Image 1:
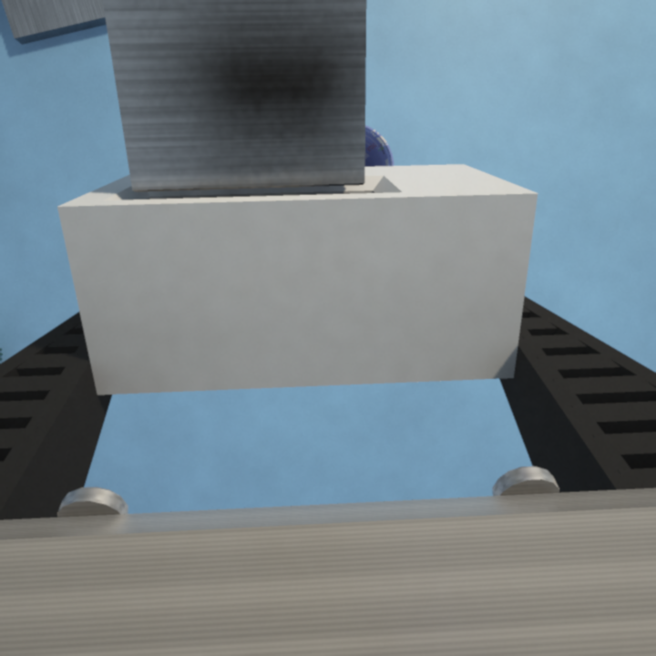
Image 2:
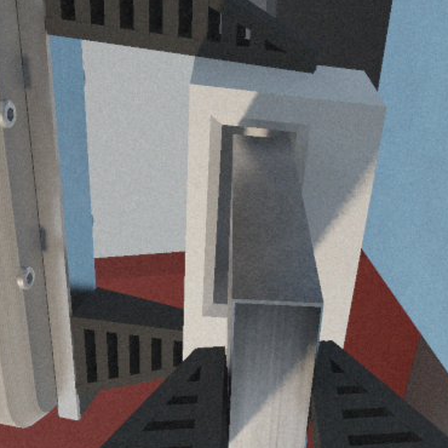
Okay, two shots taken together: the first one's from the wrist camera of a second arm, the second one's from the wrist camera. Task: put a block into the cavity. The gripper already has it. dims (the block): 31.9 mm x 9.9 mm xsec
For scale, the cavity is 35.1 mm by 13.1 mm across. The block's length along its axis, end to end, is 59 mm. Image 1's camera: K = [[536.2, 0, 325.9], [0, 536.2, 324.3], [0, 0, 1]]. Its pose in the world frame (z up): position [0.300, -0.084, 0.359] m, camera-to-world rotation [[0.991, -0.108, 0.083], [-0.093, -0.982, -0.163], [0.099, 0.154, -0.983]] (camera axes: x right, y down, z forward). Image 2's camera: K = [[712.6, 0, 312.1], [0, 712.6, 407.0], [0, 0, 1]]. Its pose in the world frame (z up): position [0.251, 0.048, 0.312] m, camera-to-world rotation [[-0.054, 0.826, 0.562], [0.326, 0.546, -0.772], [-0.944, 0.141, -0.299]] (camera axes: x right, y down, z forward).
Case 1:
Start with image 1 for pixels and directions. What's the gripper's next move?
It's lined up and straight, so guide it straight in.
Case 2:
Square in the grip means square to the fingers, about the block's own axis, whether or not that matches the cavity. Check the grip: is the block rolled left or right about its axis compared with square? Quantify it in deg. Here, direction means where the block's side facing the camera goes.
left, 6°
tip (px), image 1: (252, 183)
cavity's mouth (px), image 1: (258, 186)
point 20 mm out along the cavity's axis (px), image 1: (248, 30)
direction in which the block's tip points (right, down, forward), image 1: [0.02, 0.92, 0.39]
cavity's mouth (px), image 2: (252, 228)
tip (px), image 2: (256, 224)
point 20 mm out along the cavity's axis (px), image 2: (254, 277)
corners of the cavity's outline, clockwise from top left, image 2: (221, 127), (297, 135), (277, 312), (212, 308)
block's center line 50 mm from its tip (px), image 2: (266, 378)
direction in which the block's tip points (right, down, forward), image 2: [-0.09, -0.60, 0.79]
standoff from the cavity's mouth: 0 mm
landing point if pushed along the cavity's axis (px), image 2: (256, 223)
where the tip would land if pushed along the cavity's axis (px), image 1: (252, 186)
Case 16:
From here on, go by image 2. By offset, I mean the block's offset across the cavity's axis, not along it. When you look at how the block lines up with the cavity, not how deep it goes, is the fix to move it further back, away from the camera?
Yes
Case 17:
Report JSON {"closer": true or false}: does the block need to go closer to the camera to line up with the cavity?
{"closer": false}
